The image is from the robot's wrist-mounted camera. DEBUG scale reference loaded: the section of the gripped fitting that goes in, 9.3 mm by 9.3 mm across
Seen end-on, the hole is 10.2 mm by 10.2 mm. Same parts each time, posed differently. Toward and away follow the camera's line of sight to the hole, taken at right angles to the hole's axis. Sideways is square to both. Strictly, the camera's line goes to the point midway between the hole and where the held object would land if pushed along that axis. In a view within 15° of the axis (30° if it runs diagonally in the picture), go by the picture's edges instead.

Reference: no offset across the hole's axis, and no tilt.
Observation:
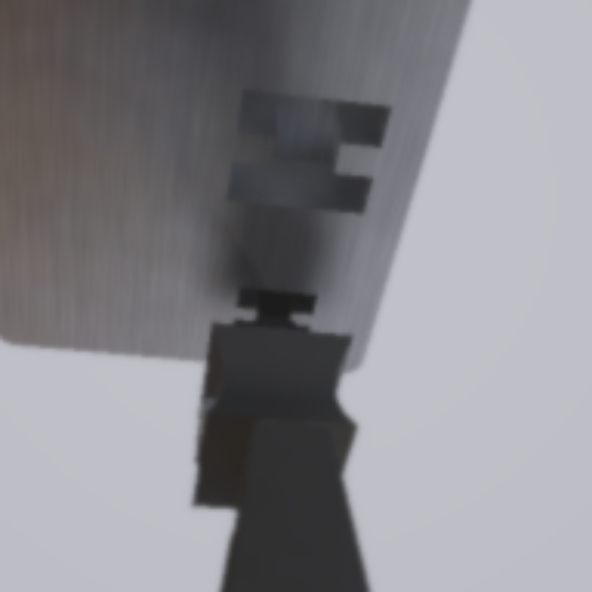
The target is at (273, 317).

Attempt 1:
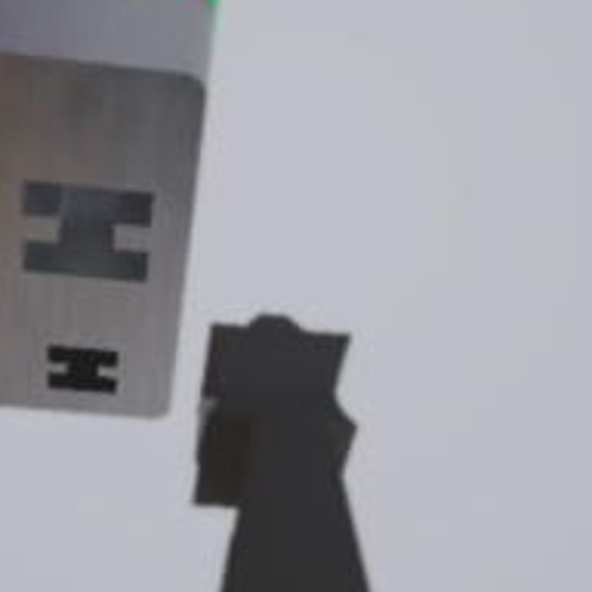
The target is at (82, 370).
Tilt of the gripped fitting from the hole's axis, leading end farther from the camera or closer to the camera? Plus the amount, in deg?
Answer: 1 degree closer

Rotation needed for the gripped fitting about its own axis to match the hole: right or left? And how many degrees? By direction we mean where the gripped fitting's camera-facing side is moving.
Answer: 0 degrees

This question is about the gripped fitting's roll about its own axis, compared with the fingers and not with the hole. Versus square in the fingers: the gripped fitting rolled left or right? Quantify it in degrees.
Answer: 0 degrees

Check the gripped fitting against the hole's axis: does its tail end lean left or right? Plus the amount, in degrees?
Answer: 1 degree right

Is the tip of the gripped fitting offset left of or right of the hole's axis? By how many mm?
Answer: 26.3 mm right
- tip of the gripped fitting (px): (271, 322)

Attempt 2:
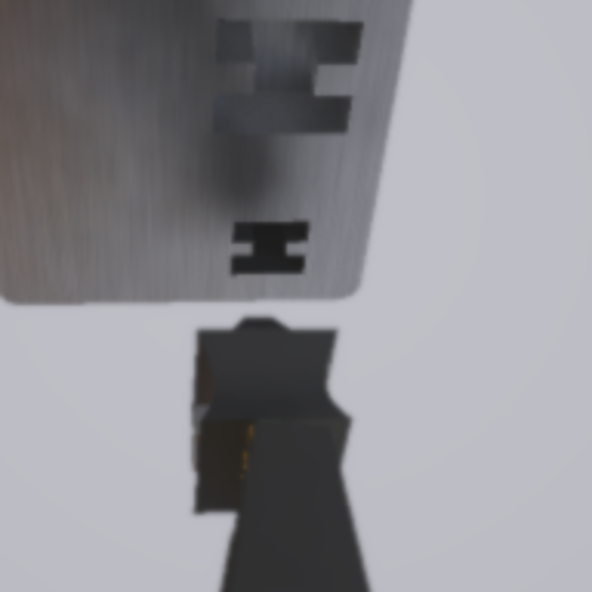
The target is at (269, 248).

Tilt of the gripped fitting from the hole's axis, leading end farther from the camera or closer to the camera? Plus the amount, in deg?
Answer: 0 degrees

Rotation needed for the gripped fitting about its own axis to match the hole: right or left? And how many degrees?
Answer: 1 degree left

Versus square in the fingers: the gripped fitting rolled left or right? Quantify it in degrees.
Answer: 3 degrees left

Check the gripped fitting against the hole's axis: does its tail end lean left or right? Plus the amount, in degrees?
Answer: 0 degrees

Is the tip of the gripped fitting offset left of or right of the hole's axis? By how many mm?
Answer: 2.7 mm left
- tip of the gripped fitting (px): (257, 325)

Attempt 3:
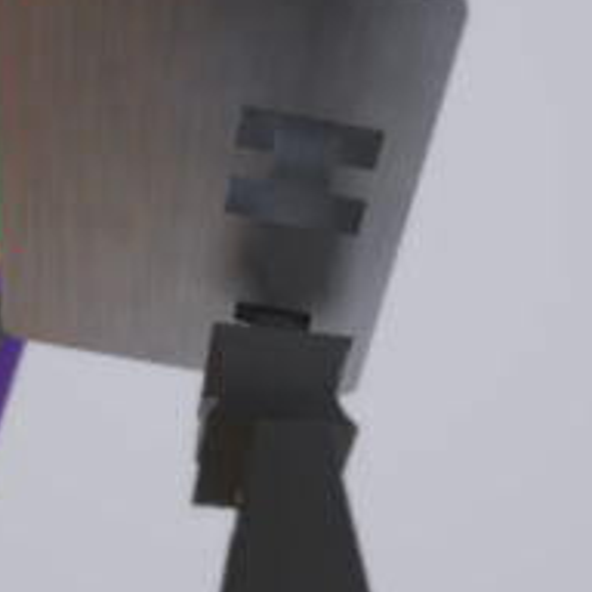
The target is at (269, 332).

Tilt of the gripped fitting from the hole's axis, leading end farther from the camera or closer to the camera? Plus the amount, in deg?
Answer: 1 degree closer

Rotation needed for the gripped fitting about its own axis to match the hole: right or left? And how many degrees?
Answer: 1 degree left

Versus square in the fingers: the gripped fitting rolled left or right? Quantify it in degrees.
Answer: 1 degree right

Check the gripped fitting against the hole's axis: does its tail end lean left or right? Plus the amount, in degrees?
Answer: 6 degrees right

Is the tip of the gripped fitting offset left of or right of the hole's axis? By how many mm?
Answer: 0.4 mm right
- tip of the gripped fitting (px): (273, 325)

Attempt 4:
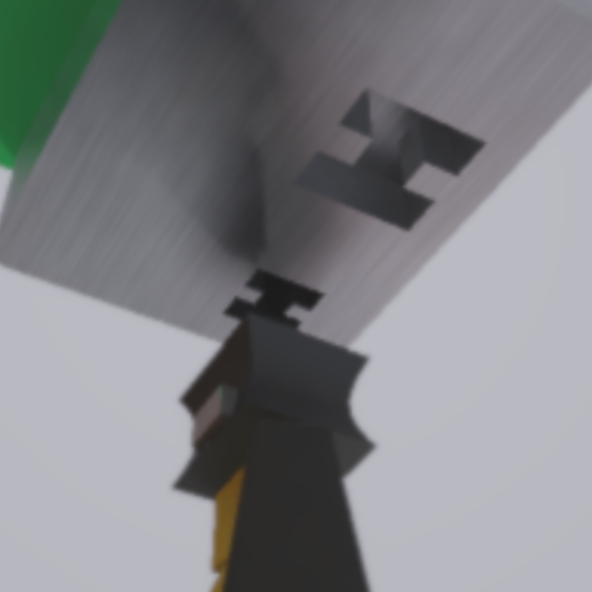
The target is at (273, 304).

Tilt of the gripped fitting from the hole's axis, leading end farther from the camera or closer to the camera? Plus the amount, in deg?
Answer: 0 degrees

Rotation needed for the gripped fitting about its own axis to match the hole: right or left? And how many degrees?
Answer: 0 degrees

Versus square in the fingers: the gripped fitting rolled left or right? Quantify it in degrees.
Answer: 21 degrees right

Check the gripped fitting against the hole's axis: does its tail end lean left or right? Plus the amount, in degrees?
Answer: 0 degrees

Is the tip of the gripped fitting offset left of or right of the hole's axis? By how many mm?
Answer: 0.0 mm
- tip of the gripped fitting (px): (273, 326)

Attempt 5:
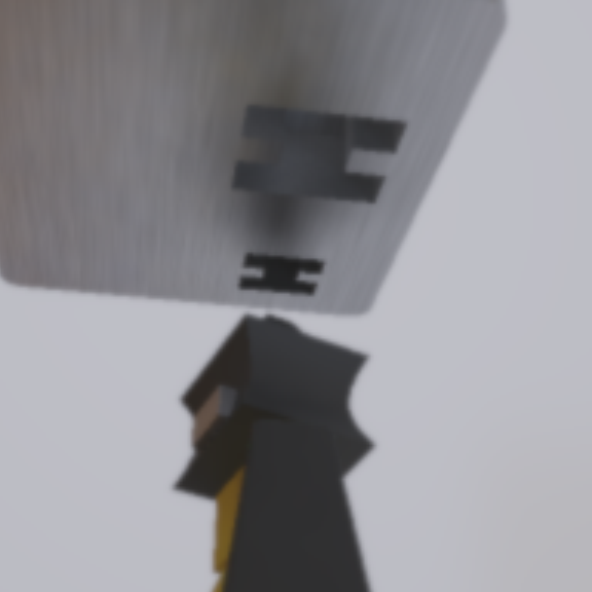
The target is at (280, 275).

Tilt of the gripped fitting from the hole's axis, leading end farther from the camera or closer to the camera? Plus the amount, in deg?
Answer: 16 degrees farther

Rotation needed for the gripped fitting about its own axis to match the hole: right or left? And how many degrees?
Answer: 20 degrees left

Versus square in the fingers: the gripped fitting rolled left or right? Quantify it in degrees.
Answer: 20 degrees right

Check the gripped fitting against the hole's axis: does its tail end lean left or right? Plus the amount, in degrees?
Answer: 2 degrees right

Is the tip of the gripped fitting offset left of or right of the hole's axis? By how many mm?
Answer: 0.7 mm left
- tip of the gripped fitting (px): (273, 325)

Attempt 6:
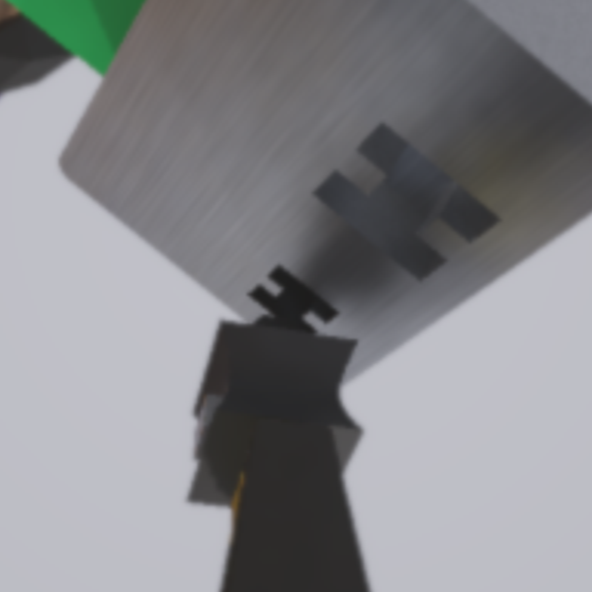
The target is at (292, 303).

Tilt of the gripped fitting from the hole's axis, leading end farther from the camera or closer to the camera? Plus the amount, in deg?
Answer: 13 degrees farther

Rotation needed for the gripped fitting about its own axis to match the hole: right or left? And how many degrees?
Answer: 16 degrees right

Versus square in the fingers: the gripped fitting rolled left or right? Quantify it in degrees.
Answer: 5 degrees right

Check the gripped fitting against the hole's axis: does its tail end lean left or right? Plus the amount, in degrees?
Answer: 25 degrees right

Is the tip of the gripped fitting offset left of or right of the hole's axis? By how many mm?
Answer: 0.6 mm left
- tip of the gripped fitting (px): (273, 325)

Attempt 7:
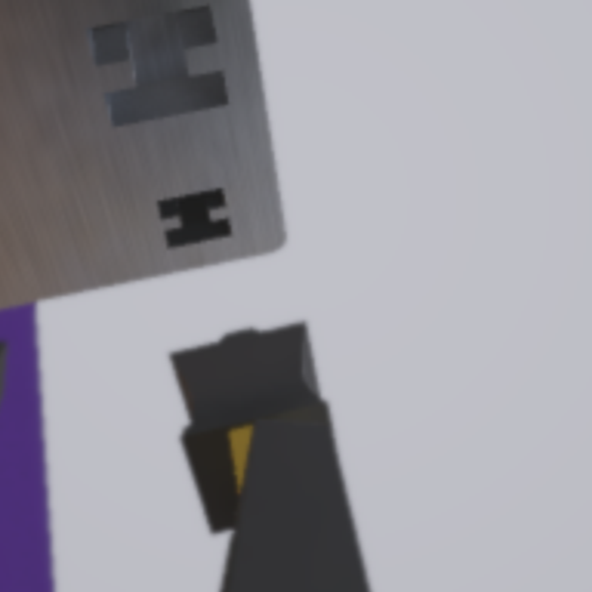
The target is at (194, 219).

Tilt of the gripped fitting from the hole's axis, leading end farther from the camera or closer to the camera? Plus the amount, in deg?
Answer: 3 degrees farther

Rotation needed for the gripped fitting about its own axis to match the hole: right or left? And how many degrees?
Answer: 2 degrees right

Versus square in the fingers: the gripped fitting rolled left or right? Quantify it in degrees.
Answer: 16 degrees left

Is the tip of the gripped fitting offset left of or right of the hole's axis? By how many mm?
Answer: 3.4 mm right
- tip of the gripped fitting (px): (240, 339)
